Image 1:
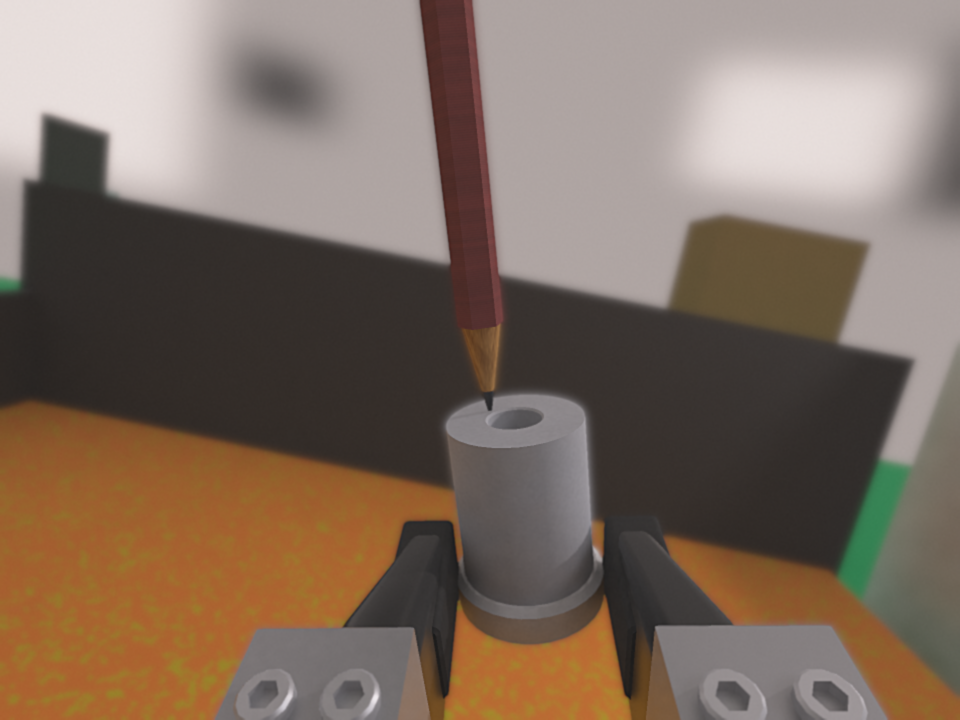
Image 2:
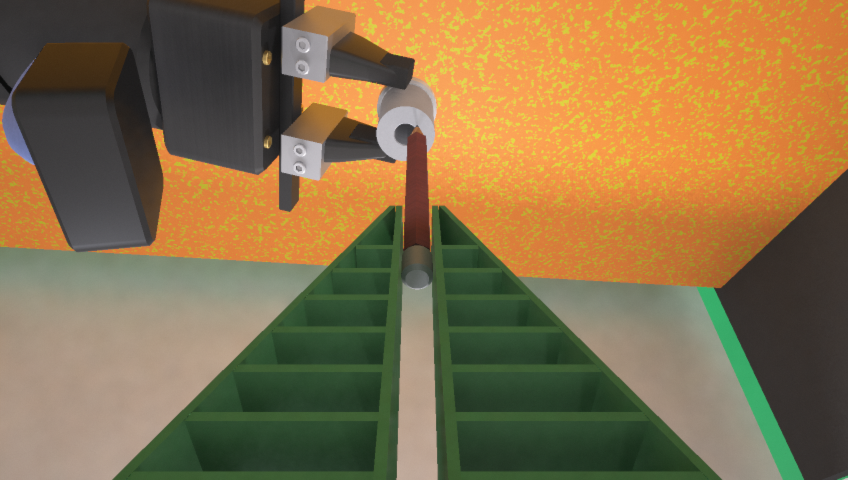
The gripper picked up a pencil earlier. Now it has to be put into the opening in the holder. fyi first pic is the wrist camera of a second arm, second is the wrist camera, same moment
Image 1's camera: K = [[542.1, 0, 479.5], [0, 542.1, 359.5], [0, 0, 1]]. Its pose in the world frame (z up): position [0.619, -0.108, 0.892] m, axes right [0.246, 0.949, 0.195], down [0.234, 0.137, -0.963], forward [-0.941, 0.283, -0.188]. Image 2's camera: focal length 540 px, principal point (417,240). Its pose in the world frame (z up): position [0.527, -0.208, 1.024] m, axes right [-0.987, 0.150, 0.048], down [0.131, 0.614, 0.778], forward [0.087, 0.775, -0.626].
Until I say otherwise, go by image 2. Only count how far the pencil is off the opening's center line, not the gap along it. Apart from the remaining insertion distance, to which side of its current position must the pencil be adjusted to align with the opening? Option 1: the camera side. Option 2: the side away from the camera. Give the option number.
2

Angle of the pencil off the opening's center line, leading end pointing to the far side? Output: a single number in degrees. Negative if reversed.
0.0

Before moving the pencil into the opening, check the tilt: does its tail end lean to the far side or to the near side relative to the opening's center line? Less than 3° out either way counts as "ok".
ok
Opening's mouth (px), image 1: (514,417)
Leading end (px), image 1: (490,410)
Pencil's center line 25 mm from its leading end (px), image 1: (473,254)
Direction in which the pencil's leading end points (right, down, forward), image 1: [0.11, 0.96, 0.27]
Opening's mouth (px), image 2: (405,134)
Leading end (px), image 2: (417,126)
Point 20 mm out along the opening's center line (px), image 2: (404,157)
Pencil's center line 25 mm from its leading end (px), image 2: (417,154)
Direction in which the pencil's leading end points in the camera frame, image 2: [0.00, -0.55, 0.83]
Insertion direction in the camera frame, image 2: [0.00, -0.55, 0.83]
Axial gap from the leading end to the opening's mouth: 0.2 mm
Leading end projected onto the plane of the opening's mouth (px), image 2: (417,125)
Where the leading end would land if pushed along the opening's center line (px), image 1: (490,411)
